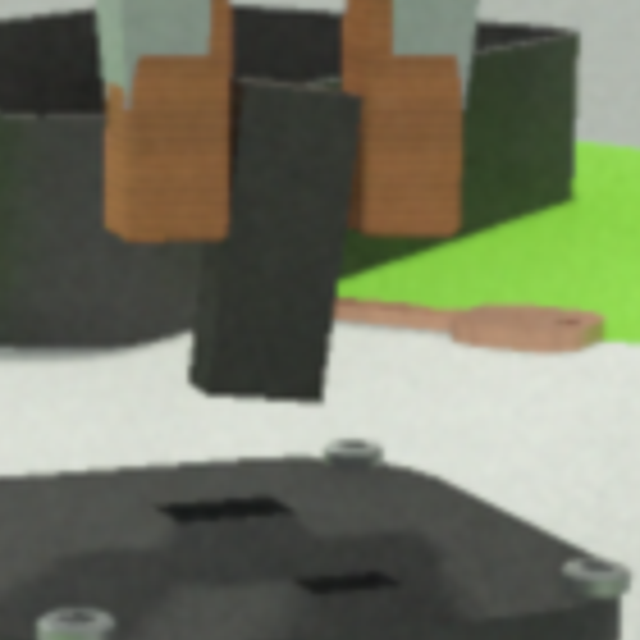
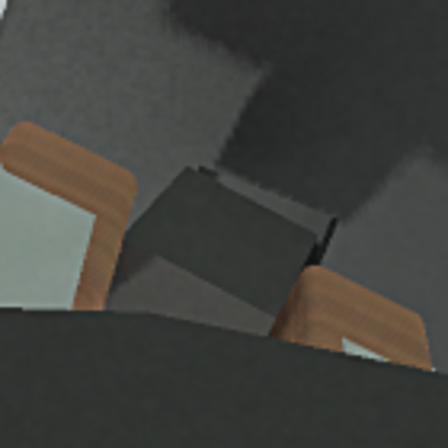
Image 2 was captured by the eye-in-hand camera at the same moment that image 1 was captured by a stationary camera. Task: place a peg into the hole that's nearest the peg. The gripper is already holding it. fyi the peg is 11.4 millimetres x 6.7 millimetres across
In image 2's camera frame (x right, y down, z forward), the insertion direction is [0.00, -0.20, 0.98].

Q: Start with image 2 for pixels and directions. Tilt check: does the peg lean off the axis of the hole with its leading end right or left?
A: right
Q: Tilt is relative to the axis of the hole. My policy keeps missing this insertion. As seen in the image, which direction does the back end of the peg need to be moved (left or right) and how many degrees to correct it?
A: Right, 6.1 degrees
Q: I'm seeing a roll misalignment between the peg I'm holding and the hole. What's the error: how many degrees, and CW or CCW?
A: 5.3° CW
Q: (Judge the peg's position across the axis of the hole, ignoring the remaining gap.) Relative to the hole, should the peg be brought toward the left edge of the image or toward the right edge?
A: It should be brought toward the right edge.
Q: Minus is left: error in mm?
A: -1.3 mm
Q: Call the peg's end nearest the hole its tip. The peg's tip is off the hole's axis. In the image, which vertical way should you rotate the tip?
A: Up
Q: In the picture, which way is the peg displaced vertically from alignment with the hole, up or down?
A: Up
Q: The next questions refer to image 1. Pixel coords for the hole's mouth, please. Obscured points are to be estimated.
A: (224, 509)
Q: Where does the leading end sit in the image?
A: (254, 394)
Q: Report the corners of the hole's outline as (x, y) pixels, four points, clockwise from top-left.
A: (150, 505), (269, 495), (299, 513), (178, 523)
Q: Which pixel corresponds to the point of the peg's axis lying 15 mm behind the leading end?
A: (274, 236)
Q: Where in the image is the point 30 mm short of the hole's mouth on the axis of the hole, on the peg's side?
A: (229, 194)
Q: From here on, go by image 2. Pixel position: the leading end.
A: (232, 238)
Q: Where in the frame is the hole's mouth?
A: (252, 234)
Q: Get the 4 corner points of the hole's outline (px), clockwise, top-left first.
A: (199, 165), (339, 219), (304, 302), (166, 249)
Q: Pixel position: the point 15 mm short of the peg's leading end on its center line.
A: (205, 278)
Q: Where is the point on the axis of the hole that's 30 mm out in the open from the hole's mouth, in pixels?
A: (246, 333)
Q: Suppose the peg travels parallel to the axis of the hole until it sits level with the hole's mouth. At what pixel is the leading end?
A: (235, 205)
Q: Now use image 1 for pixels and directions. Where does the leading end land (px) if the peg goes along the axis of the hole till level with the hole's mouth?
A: (252, 511)
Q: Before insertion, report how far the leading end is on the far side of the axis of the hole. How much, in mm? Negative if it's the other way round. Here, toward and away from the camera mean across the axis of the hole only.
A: -0.8
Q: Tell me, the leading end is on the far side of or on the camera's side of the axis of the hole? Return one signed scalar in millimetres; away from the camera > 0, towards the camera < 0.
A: -0.8
